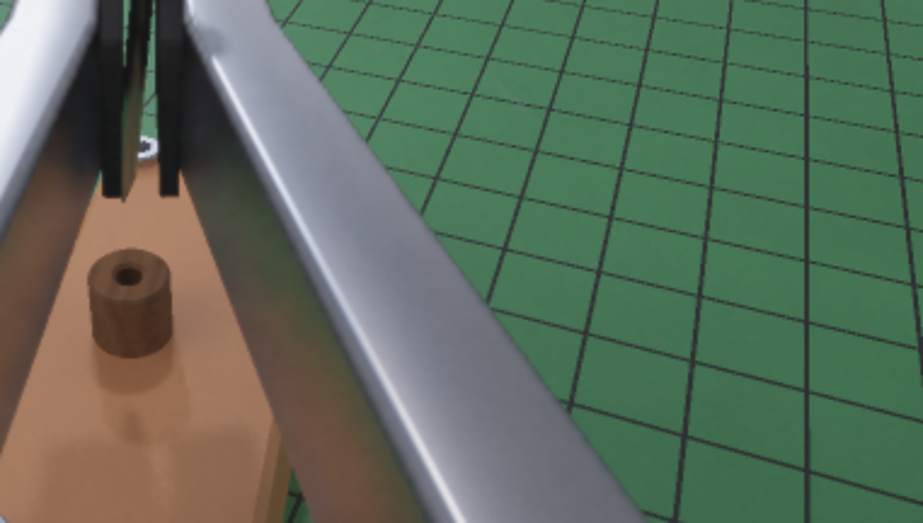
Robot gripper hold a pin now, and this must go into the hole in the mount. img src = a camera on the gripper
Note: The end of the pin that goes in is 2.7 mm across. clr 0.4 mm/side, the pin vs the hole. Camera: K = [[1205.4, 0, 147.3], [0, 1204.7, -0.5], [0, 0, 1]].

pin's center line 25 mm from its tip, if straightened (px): (110, 29)
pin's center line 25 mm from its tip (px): (139, 26)
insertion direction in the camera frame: [0.05, 0.88, 0.47]
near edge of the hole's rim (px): (129, 283)
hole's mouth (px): (128, 273)
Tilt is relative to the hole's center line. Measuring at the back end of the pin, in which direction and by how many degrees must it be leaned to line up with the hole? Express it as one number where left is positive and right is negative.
+7.8°
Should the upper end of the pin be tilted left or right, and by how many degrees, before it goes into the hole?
Left, 7.8 degrees
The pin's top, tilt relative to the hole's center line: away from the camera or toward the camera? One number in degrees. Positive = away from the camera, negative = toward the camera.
+1.3
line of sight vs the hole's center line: 49.0°
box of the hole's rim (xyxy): [115, 264, 142, 283]
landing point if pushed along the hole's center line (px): (128, 271)
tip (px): (123, 202)
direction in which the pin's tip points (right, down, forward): [-0.08, 0.89, 0.44]
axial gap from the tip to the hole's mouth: 11.2 mm
